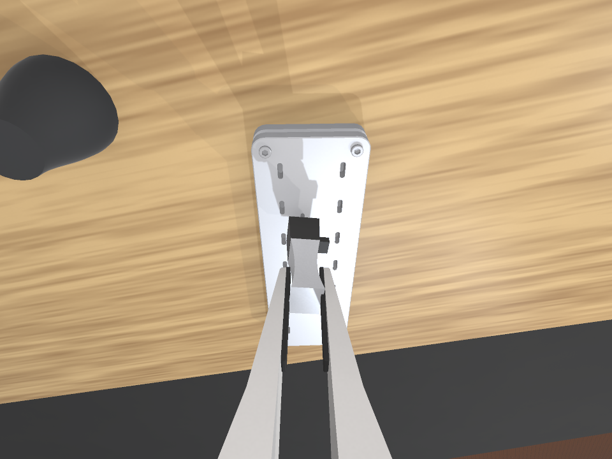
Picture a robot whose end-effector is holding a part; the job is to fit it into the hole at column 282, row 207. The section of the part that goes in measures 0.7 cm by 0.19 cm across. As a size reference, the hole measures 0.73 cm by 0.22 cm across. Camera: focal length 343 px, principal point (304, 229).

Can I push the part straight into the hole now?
No. Turn the part 7 degrees counterclockwise, as seen from its tail end. Move the part 0.0088 m left and 0.0060 m to the near side. Then push it straight in.

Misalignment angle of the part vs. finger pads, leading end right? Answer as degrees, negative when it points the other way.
-2

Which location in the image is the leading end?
(301, 218)

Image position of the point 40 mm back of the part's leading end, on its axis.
(305, 285)

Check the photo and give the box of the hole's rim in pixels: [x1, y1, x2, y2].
[279, 200, 284, 214]

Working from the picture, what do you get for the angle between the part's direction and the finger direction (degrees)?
2 degrees

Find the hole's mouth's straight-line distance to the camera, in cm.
15.1 cm

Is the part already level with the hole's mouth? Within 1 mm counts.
yes

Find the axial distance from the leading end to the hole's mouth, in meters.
0.0002 m

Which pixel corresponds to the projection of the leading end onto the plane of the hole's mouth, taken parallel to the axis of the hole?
(301, 218)
